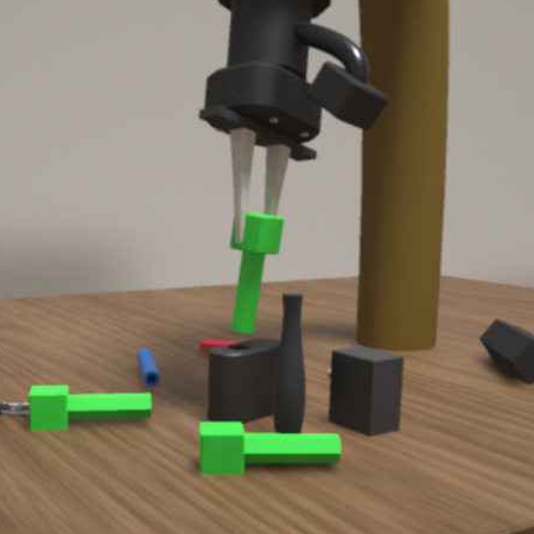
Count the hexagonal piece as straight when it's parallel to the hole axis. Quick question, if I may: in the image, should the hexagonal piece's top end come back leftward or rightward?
It should come back 7° leftward.
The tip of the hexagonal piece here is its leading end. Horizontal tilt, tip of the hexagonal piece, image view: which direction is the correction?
Right
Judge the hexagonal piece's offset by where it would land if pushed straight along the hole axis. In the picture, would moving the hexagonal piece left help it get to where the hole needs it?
Yes
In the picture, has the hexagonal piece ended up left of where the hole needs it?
No
